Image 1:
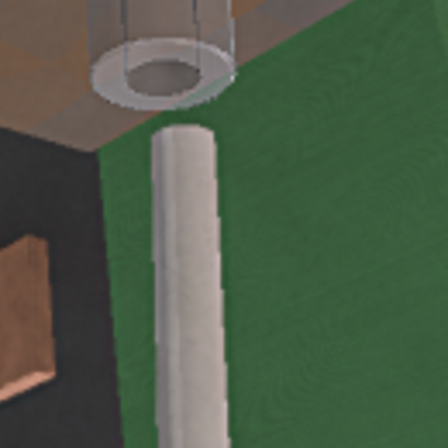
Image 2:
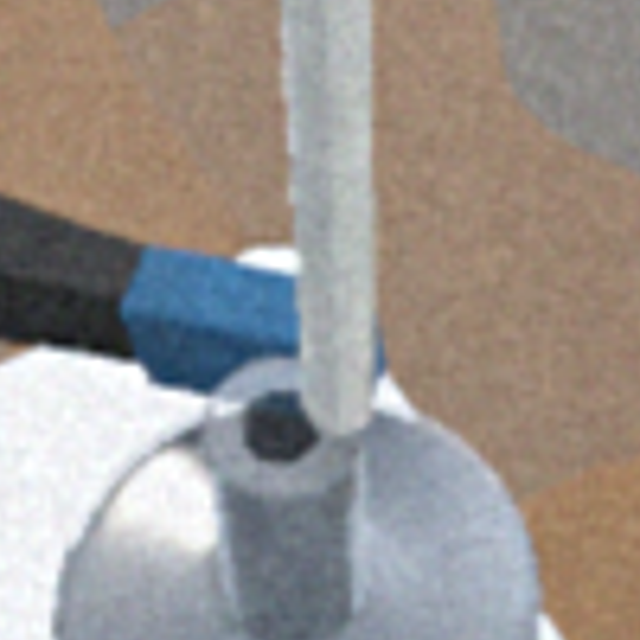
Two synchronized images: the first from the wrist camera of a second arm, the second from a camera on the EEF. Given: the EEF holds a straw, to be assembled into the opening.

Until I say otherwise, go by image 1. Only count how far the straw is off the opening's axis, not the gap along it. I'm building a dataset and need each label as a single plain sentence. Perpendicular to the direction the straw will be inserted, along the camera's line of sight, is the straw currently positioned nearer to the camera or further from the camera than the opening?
It is positioned further from the camera.
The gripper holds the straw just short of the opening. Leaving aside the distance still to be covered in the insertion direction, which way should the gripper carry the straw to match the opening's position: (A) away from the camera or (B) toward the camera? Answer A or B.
B
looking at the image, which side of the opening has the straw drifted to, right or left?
right
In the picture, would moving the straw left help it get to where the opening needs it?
Yes
